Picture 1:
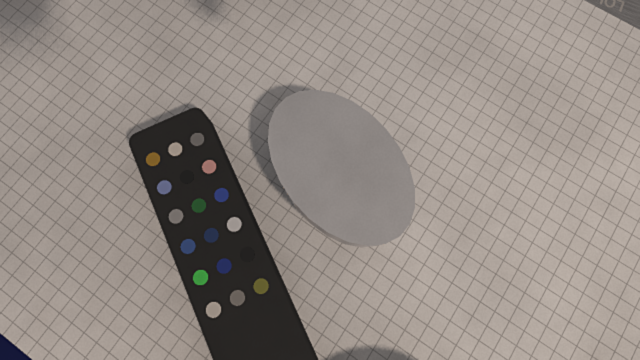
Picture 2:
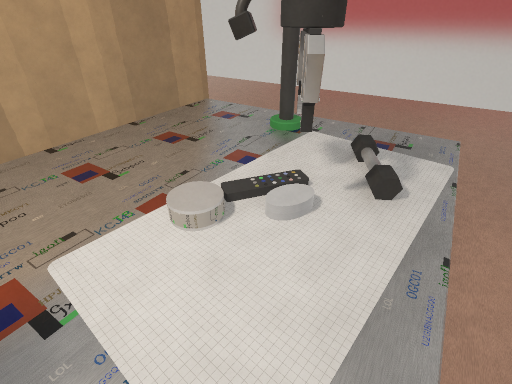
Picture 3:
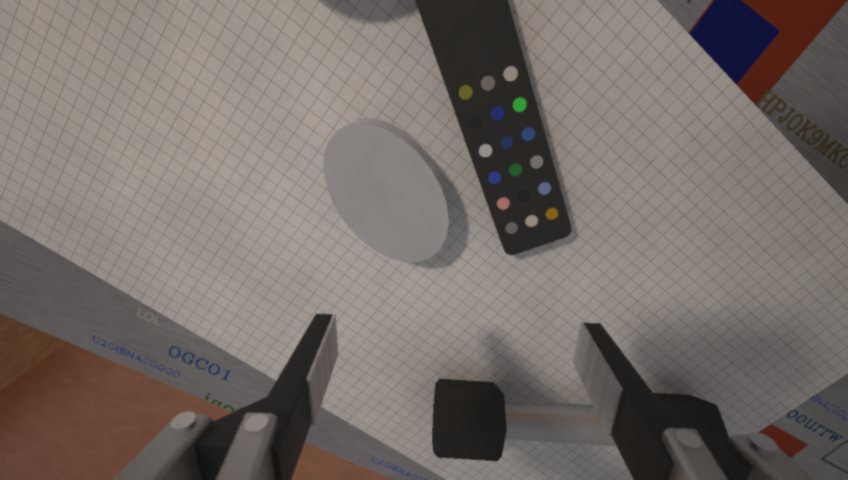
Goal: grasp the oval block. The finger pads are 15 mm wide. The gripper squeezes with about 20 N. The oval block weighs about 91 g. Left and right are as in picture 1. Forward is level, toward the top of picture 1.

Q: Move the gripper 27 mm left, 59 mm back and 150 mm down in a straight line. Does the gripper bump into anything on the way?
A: Yes
